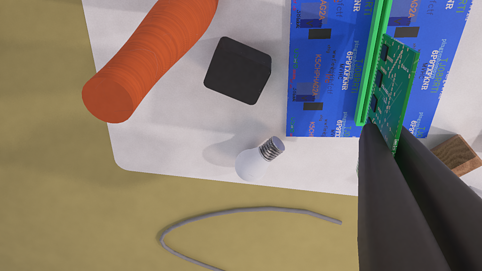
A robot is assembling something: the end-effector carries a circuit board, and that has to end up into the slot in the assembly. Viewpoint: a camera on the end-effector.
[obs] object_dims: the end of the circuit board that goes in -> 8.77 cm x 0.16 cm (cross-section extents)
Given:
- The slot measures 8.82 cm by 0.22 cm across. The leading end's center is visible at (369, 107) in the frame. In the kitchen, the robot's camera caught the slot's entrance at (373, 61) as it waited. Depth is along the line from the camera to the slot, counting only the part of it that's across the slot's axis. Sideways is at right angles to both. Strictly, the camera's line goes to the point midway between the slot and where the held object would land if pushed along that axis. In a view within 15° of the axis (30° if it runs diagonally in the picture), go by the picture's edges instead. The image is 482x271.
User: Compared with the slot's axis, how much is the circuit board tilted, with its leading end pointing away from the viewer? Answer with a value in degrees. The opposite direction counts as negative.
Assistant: 12.6
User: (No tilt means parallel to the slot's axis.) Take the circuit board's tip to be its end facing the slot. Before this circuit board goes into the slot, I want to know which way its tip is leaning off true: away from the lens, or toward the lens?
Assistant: Away from the lens
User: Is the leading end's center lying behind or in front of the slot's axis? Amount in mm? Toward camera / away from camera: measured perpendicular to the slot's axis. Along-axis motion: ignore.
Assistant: 20.5 mm behind
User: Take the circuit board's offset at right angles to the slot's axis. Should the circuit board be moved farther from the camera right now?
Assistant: No
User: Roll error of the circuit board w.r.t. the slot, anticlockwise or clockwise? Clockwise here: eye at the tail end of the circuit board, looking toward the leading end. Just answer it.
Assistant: clockwise
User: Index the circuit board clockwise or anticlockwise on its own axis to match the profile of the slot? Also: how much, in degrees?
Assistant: 2.6° anticlockwise
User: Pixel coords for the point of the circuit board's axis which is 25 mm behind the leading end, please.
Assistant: (376, 122)
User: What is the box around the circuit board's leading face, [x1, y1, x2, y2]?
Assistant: [356, 37, 384, 166]
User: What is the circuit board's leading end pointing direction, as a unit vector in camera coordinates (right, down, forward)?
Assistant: [0.20, -0.40, 0.90]
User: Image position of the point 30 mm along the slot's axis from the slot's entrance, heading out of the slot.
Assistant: (388, 82)
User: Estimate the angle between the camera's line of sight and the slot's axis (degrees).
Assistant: 27.1
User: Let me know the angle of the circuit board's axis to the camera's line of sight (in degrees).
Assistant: 20.7
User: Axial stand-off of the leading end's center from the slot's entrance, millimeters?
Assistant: 12.0 mm
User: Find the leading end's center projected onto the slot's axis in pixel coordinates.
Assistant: (379, 69)
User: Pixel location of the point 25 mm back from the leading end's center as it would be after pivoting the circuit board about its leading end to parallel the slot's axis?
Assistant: (380, 130)
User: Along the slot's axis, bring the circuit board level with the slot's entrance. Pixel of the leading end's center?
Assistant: (365, 98)
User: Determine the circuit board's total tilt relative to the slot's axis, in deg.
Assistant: 12.7
